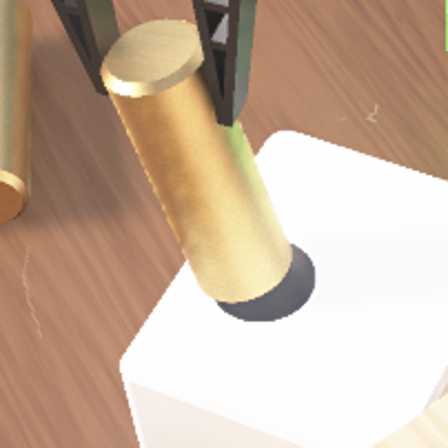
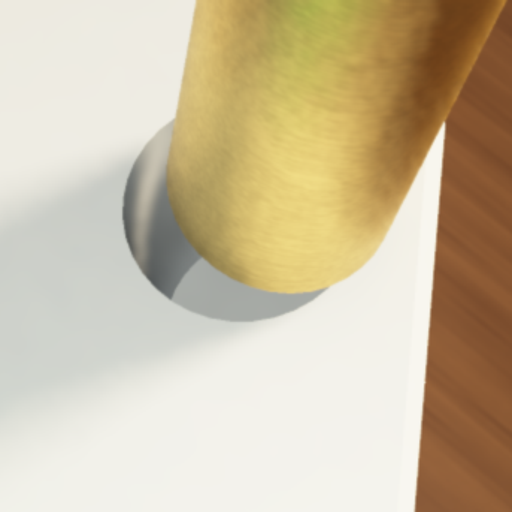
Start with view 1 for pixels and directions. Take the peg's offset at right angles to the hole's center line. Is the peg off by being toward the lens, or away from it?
Away from the lens, 2 mm.

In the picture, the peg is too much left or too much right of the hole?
Too much left

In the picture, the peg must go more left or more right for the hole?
More right

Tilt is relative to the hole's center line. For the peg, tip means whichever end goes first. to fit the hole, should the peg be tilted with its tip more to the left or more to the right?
left

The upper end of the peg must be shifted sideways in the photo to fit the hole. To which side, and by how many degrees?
Right, 10°

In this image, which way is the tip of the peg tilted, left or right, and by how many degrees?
Right, 10 degrees

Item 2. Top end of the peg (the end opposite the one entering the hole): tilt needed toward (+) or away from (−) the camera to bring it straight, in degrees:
6°

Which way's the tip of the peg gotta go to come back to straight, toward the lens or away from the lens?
Away
